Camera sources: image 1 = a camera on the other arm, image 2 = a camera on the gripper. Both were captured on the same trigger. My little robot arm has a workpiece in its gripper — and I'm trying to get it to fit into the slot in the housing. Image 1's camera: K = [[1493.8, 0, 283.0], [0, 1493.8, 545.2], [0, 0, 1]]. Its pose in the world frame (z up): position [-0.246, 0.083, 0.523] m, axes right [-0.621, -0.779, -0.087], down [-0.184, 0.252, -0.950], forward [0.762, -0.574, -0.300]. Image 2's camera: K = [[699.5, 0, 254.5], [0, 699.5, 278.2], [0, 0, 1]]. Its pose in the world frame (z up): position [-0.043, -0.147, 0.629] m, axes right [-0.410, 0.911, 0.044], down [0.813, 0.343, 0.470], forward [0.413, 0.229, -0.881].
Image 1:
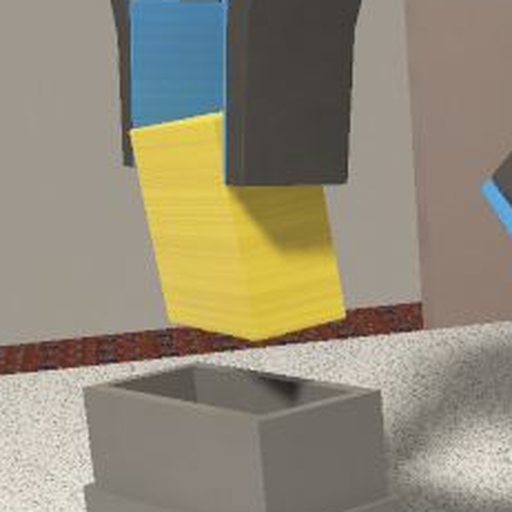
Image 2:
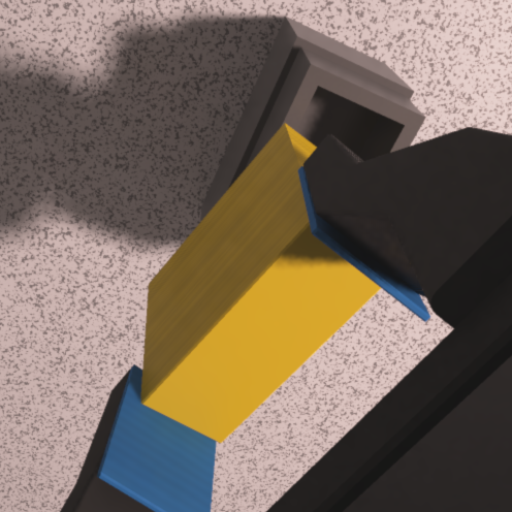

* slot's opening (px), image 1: (224, 388)
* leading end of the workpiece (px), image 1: (252, 321)
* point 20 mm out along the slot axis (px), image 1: (214, 294)
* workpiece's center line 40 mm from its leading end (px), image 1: (216, 137)
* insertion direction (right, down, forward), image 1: [0.09, 0.95, 0.30]
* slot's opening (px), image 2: (310, 206)
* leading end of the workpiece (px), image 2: (245, 229)
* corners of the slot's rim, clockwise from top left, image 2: (318, 85), (404, 125), (303, 309), (224, 279)
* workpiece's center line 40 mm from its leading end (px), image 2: (261, 327)
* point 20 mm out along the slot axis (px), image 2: (319, 238)
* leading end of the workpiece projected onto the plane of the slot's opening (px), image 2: (244, 211)
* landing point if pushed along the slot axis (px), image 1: (257, 371)
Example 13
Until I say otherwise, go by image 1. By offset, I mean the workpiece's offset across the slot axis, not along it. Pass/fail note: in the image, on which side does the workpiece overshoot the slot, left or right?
Right
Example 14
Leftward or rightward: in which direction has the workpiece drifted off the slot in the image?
Rightward
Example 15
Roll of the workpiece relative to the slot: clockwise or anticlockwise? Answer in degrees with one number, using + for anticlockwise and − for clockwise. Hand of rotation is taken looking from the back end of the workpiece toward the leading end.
-14.6
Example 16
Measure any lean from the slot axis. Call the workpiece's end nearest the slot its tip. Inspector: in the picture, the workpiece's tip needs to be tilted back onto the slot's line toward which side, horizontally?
Left
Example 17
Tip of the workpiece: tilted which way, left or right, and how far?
5.6° to the right
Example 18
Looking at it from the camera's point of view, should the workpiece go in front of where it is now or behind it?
front
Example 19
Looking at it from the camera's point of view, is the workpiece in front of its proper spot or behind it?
behind
